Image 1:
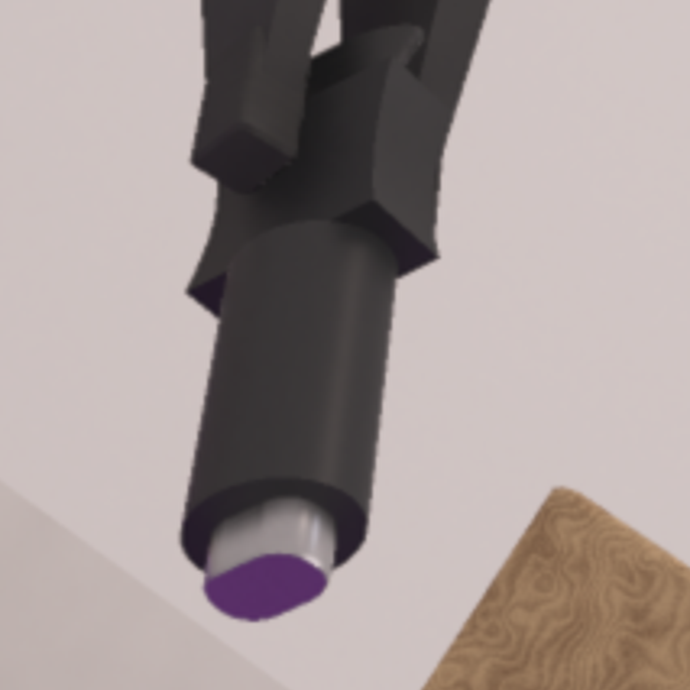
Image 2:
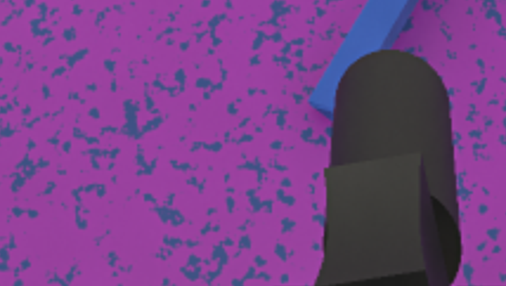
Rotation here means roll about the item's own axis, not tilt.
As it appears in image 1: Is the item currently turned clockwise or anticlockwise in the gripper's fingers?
Clockwise
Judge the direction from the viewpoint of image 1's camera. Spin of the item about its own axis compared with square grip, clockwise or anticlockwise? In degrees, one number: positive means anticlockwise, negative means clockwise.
-11
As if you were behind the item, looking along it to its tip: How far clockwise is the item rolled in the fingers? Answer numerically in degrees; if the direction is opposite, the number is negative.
-11
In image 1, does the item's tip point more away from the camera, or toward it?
Toward
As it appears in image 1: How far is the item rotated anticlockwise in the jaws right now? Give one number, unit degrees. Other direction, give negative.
-11
